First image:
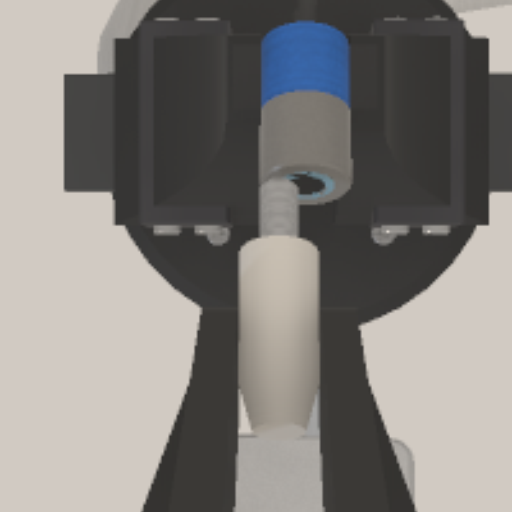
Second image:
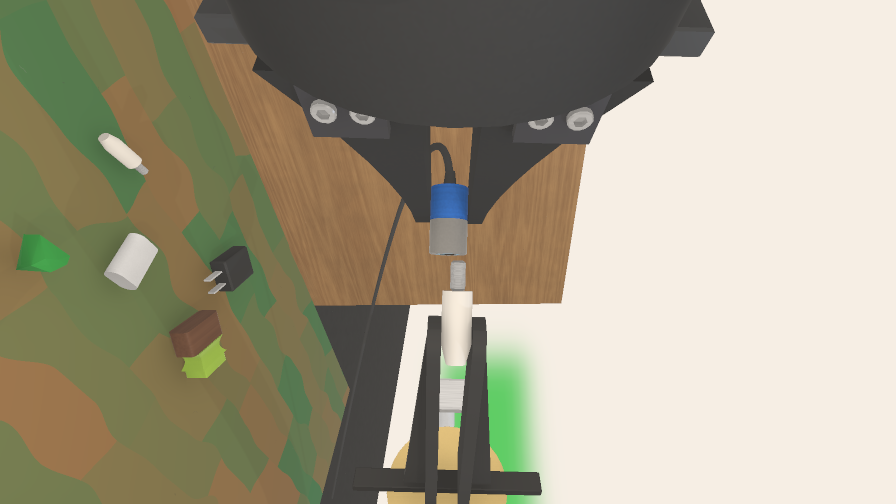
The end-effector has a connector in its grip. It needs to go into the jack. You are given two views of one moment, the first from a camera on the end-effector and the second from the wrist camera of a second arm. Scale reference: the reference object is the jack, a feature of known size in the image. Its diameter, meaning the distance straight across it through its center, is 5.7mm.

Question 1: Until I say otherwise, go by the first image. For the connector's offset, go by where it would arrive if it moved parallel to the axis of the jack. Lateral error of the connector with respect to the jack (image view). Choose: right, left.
Left
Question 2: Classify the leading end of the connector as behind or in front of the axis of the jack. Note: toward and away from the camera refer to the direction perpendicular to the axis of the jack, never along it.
In front
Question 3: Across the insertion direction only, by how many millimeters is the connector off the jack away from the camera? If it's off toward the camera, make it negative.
-4 mm
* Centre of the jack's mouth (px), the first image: (305, 185)
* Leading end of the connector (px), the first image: (279, 184)
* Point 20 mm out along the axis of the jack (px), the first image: (306, 311)
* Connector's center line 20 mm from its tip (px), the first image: (279, 312)
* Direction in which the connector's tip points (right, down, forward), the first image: [0.00, -0.91, 0.41]
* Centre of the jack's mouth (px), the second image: (447, 254)
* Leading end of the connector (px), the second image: (458, 260)
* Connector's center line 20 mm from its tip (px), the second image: (456, 315)
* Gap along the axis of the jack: 2 mm
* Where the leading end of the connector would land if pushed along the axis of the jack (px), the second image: (458, 255)
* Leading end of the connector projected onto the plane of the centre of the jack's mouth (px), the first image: (279, 172)
